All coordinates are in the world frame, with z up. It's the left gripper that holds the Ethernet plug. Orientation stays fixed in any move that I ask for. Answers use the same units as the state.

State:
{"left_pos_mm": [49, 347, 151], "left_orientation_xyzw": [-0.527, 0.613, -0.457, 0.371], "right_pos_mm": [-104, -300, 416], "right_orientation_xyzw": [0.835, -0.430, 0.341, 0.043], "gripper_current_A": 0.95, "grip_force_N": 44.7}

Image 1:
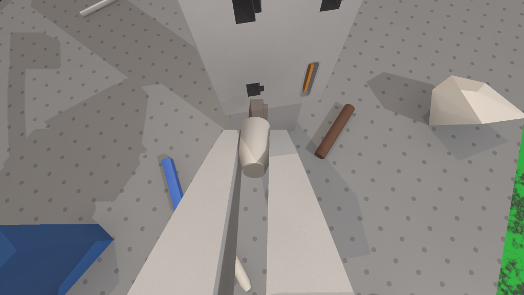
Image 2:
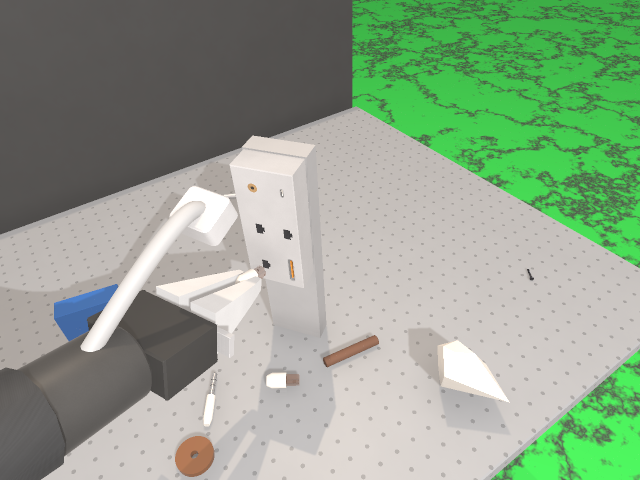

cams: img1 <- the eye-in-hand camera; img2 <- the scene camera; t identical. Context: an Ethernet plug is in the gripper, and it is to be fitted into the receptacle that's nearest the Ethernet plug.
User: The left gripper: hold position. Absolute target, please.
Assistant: [49, 347, 151]
